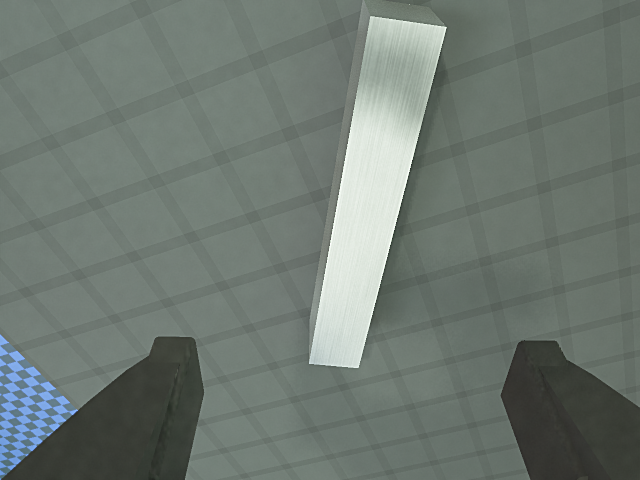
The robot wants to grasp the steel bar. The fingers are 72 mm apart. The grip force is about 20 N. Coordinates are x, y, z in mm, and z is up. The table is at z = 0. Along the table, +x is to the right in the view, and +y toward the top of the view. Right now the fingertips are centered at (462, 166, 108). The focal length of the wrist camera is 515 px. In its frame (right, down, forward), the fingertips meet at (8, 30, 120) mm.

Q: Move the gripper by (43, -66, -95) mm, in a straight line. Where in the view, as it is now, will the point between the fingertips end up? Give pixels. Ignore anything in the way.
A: (431, 305)

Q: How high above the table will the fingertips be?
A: 14 mm

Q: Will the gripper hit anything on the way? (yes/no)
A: yes

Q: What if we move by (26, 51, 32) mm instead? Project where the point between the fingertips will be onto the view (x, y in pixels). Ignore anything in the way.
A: (589, 288)

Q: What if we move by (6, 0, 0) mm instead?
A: (378, 367)

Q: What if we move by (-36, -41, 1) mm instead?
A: (218, 471)
